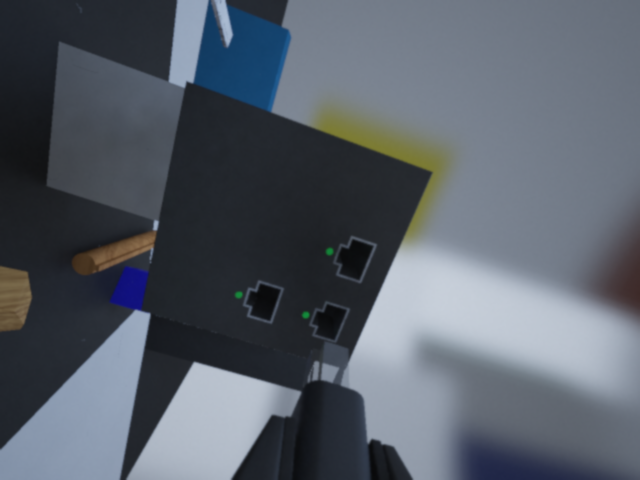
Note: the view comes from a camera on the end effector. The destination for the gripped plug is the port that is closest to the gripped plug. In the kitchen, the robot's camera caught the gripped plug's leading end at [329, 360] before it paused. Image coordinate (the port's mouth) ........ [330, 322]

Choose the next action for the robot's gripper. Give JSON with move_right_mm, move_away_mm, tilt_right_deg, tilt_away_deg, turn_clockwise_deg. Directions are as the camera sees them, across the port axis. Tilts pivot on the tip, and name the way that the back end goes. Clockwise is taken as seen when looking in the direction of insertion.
{"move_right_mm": 1.3, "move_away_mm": -1.0, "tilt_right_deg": 5, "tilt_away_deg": -4, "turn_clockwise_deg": 0}
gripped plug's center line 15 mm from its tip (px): [326, 410]
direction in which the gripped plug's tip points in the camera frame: [0.07, -0.35, 0.94]
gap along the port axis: 17 mm
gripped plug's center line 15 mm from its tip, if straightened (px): [331, 406]
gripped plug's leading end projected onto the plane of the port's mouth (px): [327, 325]
